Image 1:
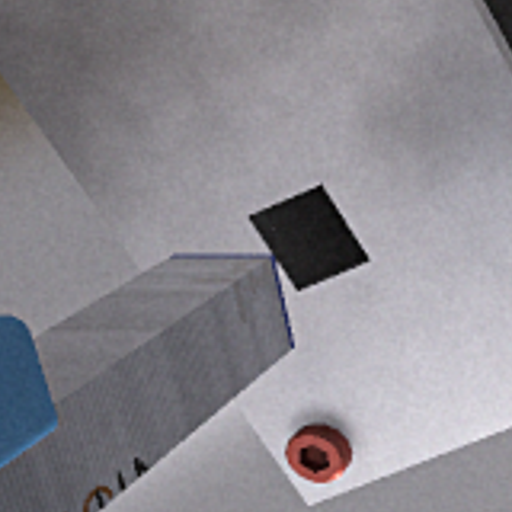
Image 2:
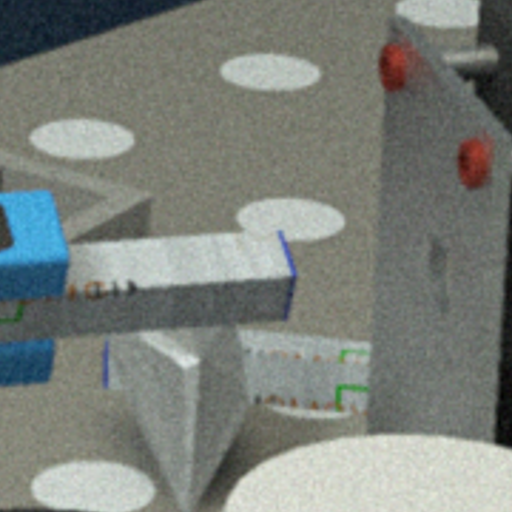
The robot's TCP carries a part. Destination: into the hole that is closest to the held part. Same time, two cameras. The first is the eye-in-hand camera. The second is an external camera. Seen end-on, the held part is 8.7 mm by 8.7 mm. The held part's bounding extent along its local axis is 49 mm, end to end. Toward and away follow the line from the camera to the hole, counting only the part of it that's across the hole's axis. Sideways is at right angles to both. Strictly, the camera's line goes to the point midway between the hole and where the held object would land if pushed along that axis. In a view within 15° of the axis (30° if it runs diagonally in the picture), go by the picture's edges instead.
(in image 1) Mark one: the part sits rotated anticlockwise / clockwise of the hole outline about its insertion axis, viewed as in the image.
clockwise
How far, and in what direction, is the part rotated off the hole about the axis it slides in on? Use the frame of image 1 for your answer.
22 degrees clockwise
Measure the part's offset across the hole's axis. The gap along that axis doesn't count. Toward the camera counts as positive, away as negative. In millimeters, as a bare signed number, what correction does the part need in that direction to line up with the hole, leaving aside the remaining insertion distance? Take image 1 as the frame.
-3.8
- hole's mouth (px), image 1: (309, 238)
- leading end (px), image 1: (235, 301)
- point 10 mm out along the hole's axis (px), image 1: (259, 273)
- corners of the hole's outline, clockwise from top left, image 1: (247, 216), (322, 184), (370, 261), (297, 291)
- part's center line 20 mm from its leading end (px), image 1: (89, 405)
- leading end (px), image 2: (284, 275)
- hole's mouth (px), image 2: (439, 275)
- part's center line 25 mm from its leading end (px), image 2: (103, 288)
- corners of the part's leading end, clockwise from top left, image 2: (281, 229), (297, 275), (287, 320), (272, 274)
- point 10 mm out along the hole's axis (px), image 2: (368, 281)
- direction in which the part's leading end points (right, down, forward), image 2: [0.96, -0.07, 0.26]
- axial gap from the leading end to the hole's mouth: 20.6 mm
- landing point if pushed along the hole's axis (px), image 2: (430, 264)
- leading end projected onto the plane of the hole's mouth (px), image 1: (342, 225)
